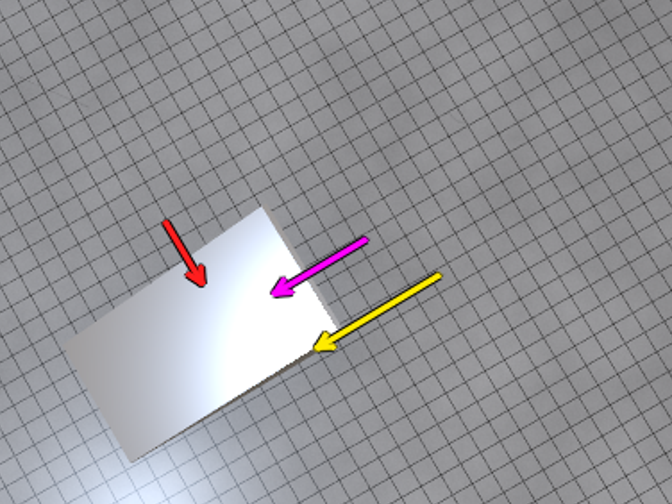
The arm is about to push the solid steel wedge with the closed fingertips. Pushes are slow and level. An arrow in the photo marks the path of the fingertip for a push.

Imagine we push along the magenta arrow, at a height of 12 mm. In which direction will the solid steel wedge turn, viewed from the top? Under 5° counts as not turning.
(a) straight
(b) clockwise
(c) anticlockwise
a
